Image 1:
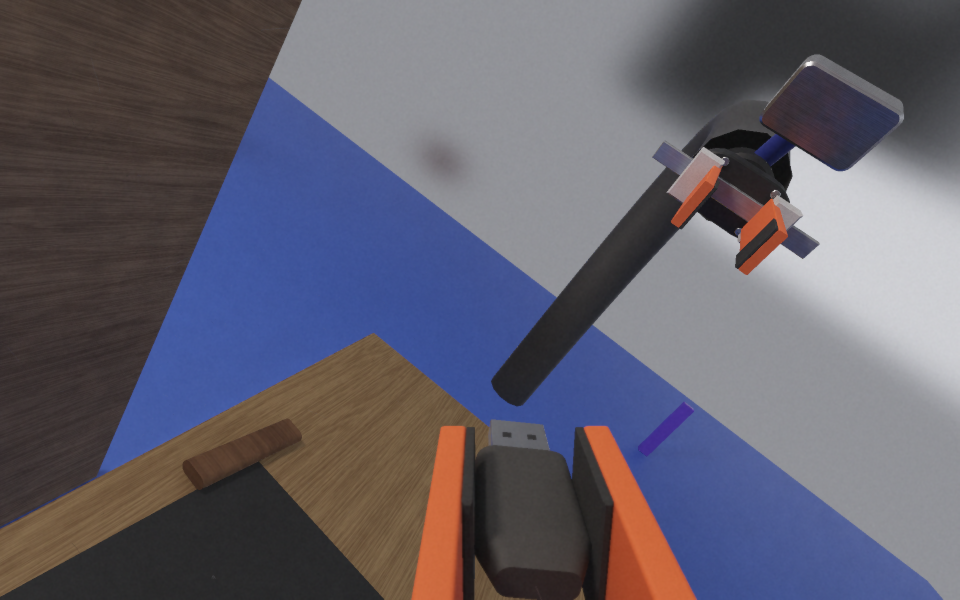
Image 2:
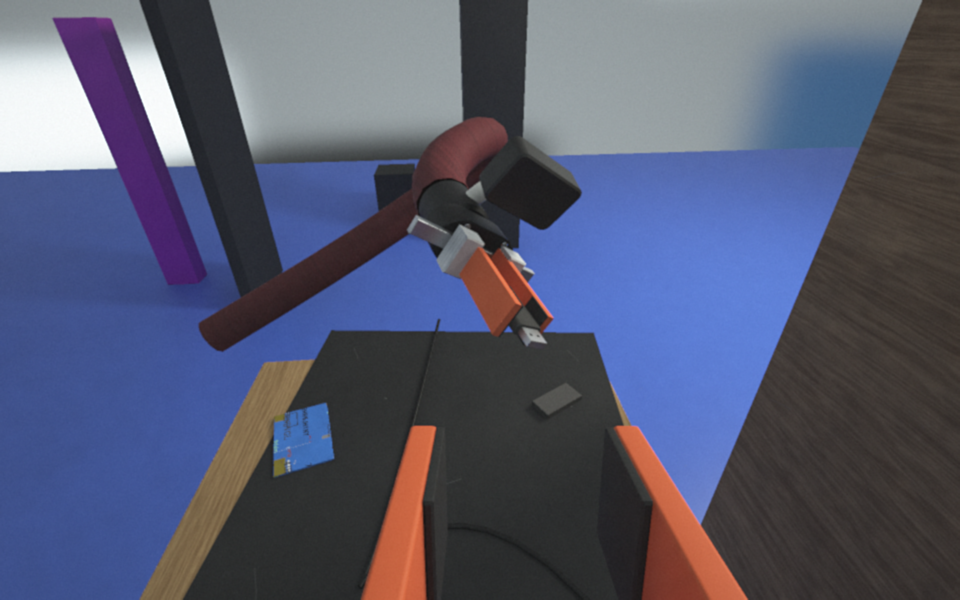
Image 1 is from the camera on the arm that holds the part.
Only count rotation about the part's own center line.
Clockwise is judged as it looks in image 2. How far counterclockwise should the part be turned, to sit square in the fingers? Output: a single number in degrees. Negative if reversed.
-7

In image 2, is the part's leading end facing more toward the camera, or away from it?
Toward
